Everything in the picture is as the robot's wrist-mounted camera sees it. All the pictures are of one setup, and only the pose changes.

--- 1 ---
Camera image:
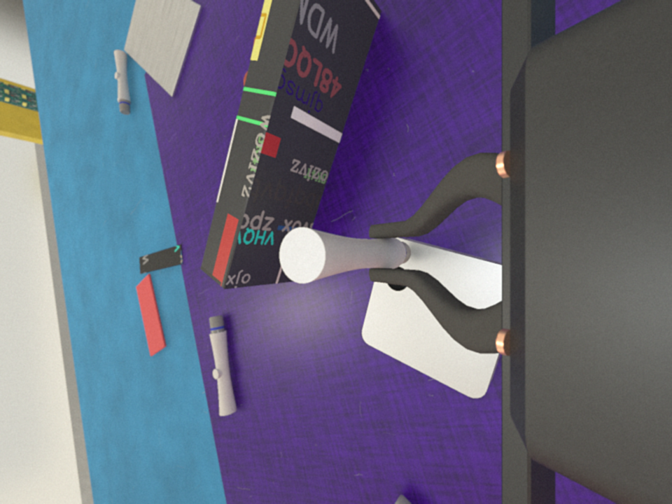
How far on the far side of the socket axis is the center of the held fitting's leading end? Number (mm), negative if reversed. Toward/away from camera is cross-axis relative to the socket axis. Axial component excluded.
-5.1

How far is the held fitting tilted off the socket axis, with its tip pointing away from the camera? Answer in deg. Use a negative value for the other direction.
6

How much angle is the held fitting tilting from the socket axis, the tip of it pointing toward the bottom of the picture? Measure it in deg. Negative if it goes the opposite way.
-1

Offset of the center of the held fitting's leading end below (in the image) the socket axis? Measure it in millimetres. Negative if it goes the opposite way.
-11.2
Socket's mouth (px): (397, 278)

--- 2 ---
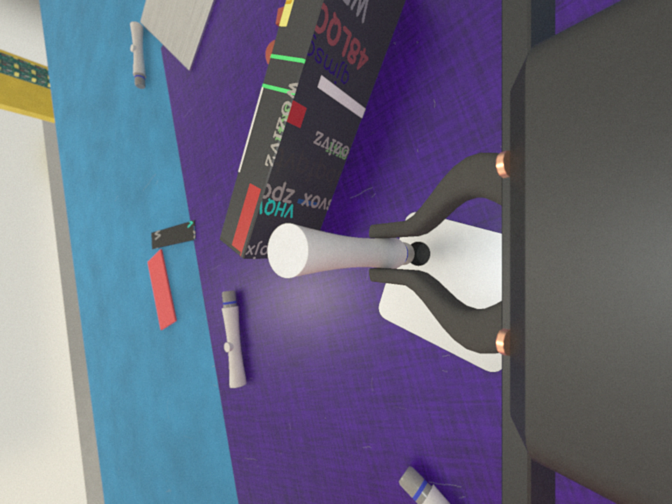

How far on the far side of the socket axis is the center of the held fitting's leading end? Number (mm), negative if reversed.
1.9

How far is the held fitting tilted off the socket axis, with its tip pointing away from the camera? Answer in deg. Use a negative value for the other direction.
2

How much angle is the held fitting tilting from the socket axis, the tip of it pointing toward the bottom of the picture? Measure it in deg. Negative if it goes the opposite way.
1

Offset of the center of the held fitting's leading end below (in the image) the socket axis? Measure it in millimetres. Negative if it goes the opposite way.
-0.1
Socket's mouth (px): (418, 253)

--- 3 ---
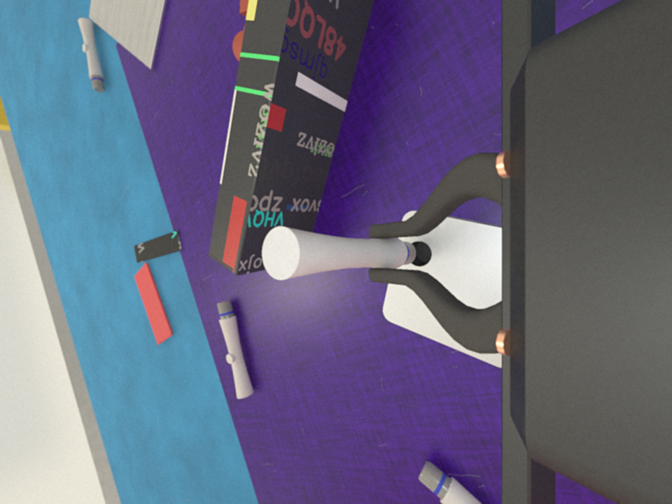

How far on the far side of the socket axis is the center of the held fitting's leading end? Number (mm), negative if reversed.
2.8

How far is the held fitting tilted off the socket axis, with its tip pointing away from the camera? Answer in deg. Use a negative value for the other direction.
0

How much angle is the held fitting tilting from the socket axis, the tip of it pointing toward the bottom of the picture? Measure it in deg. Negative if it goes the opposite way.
6

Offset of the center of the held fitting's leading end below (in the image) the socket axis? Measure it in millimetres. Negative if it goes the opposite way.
-1.9
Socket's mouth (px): (418, 253)

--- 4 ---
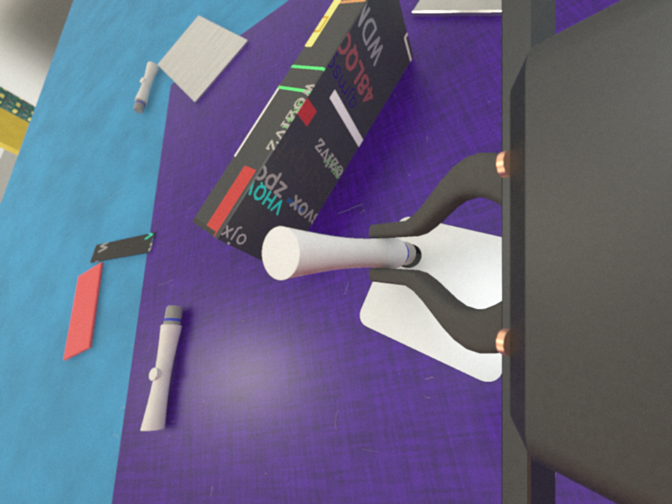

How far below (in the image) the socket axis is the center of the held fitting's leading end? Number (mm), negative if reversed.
0.5

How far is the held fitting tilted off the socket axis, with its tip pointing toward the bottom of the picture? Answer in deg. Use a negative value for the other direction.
-17

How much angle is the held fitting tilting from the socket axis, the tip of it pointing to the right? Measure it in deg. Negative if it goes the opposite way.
12

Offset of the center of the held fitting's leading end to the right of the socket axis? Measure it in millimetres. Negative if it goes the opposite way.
-0.1
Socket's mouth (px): (408, 255)

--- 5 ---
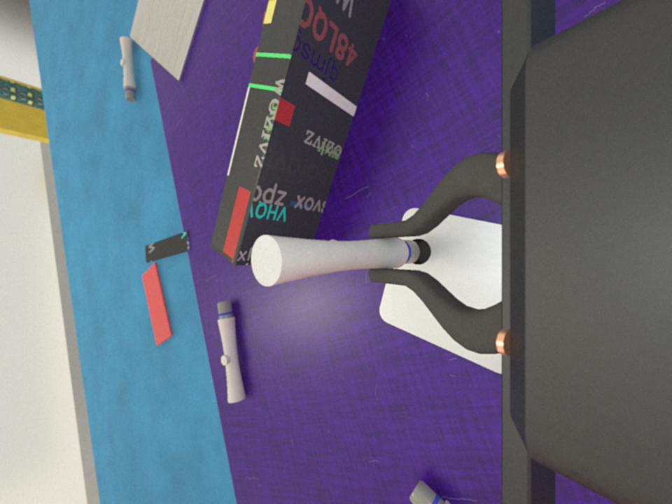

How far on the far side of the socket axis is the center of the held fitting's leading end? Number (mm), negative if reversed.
1.5

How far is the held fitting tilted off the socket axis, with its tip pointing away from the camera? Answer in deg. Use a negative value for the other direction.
-5

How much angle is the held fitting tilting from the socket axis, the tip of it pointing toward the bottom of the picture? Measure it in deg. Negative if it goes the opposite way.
-2

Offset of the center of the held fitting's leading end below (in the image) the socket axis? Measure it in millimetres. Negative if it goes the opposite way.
0.0
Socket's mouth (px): (418, 251)

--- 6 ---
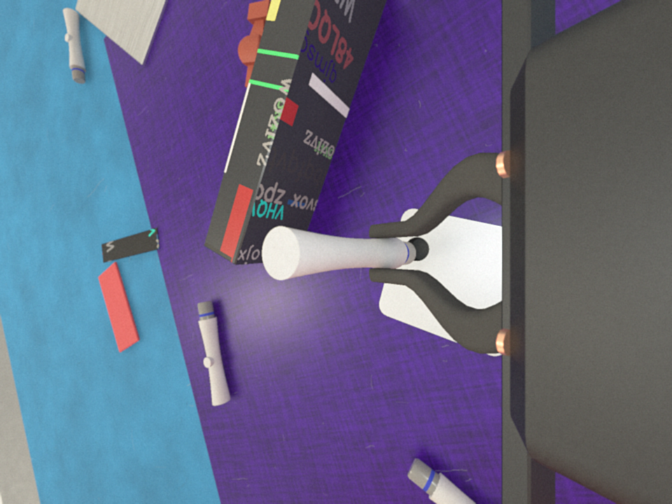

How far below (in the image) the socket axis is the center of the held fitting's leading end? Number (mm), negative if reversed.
1.6

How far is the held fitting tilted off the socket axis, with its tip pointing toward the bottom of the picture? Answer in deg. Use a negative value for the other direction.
1

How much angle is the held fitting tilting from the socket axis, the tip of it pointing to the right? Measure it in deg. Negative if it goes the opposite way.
9

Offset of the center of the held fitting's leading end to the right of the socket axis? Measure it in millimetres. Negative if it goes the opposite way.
-1.4
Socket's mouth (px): (416, 249)

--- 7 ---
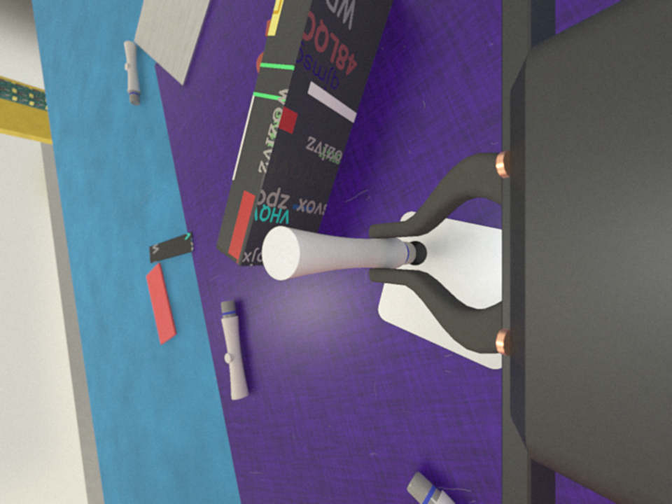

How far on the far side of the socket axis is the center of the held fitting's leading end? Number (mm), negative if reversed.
0.0

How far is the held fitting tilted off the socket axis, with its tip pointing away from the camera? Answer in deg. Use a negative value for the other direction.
0

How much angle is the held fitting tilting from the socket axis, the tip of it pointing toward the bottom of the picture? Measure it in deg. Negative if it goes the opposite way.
0

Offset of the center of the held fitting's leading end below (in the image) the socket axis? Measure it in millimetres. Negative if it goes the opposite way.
0.0
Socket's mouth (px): (414, 253)

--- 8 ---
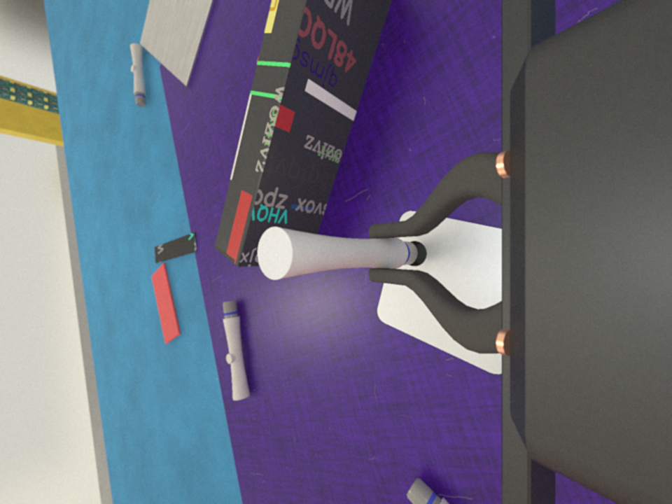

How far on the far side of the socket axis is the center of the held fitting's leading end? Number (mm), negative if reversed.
0.2

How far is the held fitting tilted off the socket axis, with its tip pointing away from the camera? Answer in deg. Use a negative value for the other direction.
-1

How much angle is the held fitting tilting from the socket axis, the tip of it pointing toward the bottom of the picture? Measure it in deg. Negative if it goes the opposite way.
0

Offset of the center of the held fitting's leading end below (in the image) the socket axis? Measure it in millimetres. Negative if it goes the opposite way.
-0.2
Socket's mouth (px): (414, 253)
